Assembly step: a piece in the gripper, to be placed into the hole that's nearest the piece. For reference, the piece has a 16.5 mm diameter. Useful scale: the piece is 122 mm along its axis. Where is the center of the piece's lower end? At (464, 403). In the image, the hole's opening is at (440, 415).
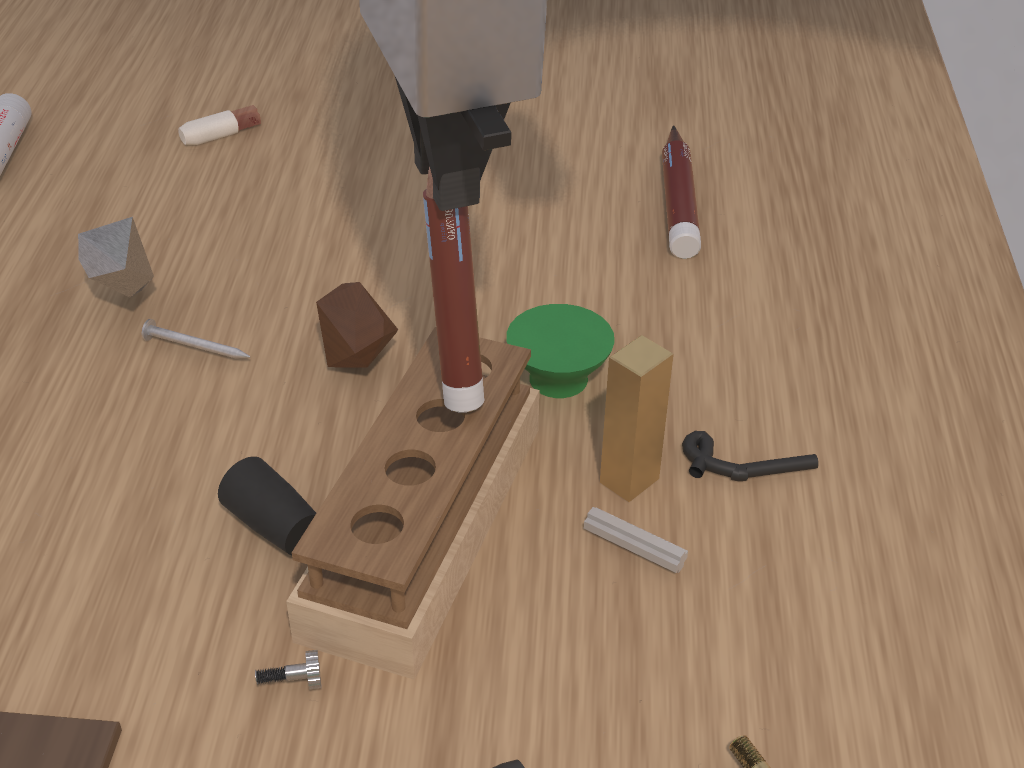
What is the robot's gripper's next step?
Swing the piece's top 3° right and 10° to the near side, pivoting on its lower end. Shift the piece 9.8 mm left and 4.2 mm to the near side. Then push it straight in.

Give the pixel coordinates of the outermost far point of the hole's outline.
(440, 398)

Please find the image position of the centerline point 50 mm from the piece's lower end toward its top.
(454, 294)

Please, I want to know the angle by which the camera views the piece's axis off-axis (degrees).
58°

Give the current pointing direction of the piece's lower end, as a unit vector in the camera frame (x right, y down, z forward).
[0.06, 0.85, 0.52]

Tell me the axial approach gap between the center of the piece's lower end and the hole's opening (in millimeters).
2.5 mm

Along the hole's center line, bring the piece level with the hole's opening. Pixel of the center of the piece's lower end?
(464, 407)
